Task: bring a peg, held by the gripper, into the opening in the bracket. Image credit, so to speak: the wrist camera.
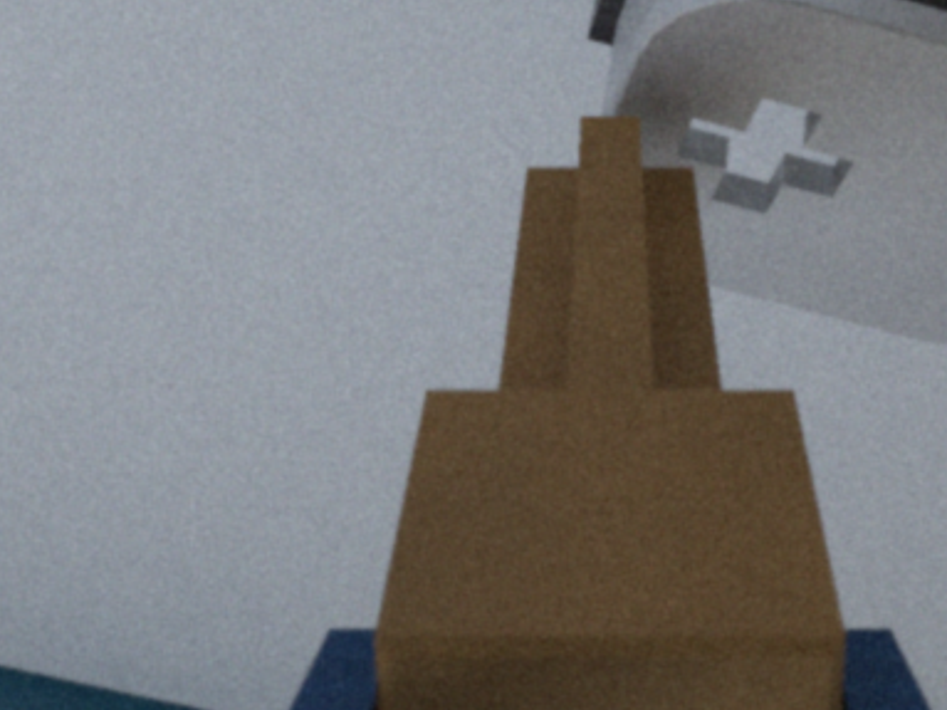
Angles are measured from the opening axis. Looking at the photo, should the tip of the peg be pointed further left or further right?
It should be pointed further right.
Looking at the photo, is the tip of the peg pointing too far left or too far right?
It's pointing too far left.
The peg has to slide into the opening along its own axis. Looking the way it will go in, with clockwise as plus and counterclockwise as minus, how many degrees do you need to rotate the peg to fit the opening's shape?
+16°
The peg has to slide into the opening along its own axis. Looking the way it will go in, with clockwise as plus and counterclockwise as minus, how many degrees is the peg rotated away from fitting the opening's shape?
-16°
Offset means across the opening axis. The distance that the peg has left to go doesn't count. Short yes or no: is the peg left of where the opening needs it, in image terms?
Yes
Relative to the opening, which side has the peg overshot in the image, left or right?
Left
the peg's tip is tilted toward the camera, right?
no
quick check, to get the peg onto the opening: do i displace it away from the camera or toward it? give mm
toward the camera, 2.3 mm
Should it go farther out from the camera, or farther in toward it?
Farther in toward the camera, 2.3 mm.
